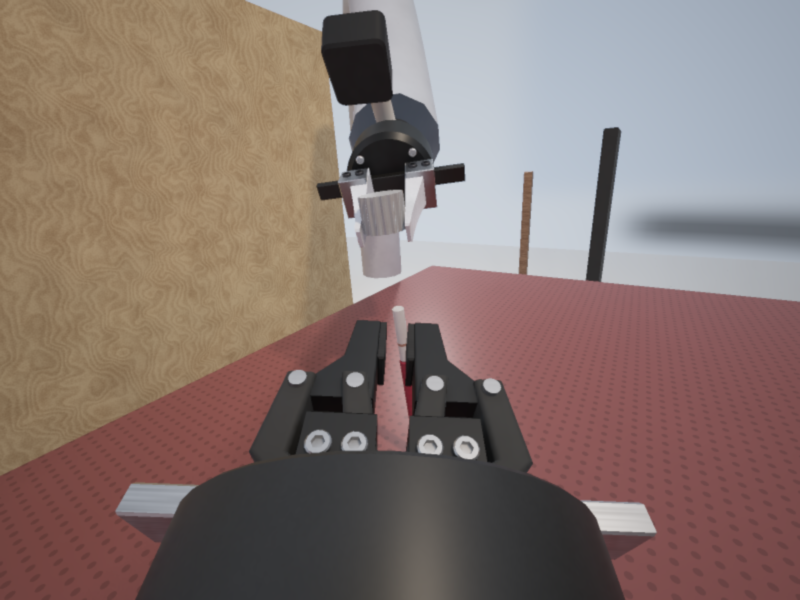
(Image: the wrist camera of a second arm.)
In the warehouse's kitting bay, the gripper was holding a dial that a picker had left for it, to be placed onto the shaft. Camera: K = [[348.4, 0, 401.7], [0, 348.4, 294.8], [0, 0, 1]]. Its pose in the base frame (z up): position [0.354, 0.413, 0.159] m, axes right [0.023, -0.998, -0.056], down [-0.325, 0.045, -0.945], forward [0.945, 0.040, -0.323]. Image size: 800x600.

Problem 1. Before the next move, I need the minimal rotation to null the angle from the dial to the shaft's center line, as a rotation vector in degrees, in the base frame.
[0, 0, 0]
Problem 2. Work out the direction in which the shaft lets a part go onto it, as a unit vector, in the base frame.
[0.06, -0.08, -1.00]
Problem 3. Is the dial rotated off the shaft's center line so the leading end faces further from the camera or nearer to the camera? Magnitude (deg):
0°
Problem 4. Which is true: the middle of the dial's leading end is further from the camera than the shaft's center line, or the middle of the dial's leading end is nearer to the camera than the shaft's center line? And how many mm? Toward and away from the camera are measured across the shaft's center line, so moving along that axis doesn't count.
0 mm
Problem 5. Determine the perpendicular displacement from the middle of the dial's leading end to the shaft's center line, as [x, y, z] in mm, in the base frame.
[0.0, -0.1, 0.0]
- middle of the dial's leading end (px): (385, 230)
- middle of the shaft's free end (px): (397, 307)
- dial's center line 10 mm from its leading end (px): (382, 211)
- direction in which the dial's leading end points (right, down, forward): [0.14, 0.92, 0.38]
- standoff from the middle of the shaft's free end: 46 mm
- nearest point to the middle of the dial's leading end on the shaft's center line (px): (385, 230)
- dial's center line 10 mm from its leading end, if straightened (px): (382, 211)
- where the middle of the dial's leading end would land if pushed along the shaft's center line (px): (397, 307)
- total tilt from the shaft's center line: 0°
